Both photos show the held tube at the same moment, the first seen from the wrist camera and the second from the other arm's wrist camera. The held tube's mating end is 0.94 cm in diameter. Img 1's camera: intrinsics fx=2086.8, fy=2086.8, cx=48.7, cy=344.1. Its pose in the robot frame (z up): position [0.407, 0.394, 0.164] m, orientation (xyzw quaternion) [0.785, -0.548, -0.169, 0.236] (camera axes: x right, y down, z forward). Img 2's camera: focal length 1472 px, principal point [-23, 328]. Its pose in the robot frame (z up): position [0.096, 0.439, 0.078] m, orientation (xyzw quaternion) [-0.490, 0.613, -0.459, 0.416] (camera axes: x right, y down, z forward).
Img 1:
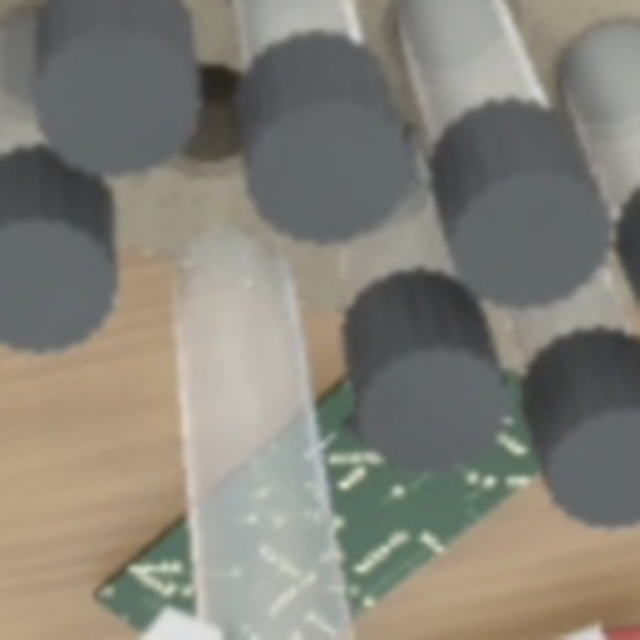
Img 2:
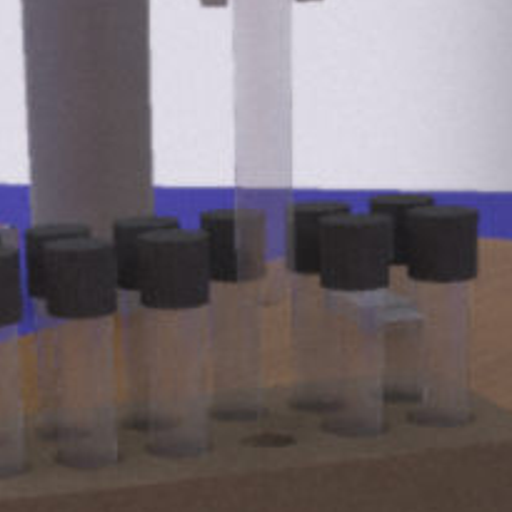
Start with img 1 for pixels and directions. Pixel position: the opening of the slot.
[211, 119]
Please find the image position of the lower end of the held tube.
[228, 256]
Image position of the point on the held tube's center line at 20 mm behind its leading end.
[245, 399]
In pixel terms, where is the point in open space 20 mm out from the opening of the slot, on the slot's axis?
[225, 233]
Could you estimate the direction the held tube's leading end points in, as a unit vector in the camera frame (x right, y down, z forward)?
[0.01, -0.56, 0.83]
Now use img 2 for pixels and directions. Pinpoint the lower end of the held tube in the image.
[265, 305]
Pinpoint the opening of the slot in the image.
[267, 436]
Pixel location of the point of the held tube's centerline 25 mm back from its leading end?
[263, 159]
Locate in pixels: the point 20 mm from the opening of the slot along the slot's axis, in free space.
[266, 325]
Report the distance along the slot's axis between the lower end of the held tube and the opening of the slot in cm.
2.36 cm
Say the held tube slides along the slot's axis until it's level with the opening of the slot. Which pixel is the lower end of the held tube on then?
[267, 436]
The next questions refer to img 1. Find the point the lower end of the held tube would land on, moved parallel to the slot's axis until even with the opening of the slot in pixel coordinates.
[211, 119]
